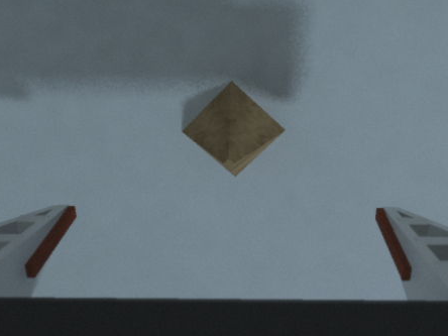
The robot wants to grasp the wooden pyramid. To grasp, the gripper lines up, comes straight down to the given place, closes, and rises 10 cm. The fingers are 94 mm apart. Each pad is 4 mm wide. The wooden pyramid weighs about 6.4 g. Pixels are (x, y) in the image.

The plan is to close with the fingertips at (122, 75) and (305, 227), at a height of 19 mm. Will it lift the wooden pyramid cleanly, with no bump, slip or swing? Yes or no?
Yes
